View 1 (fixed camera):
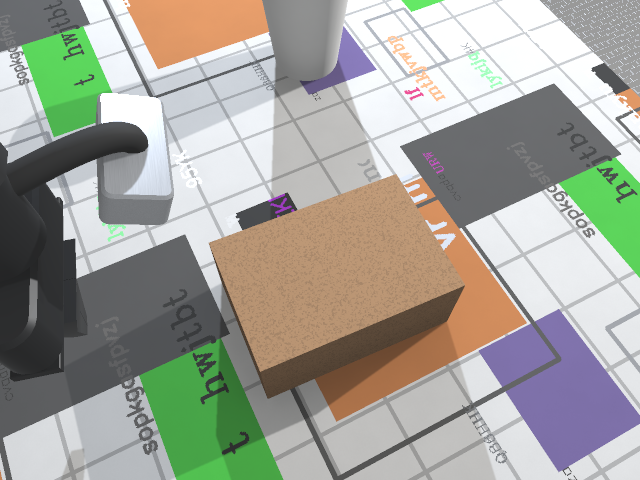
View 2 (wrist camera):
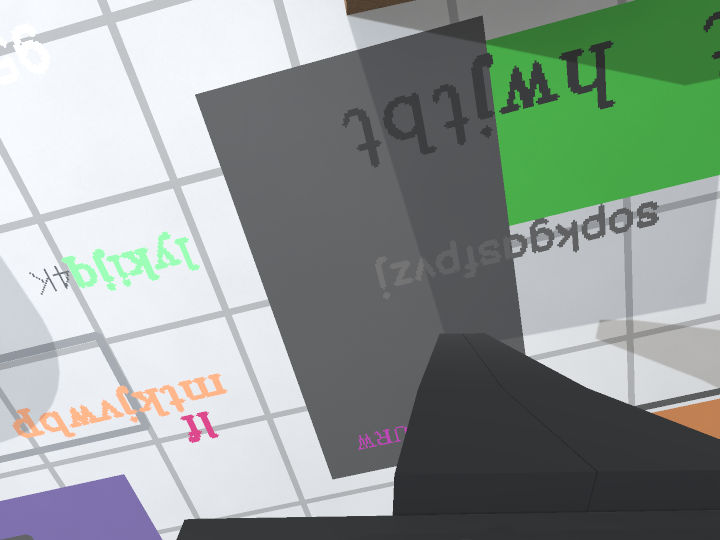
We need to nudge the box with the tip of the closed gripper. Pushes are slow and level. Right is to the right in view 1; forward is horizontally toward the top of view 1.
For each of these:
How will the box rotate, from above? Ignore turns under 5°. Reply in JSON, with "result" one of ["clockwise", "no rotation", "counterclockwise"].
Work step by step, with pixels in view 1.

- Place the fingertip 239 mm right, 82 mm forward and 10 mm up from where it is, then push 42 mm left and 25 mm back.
Center of mass: [333, 284]
Path: [452, 208] to [392, 240]
The line of the push goes through the center of mass.
That leaves almost no lever to turn it.
Answer: {"result": "no rotation"}
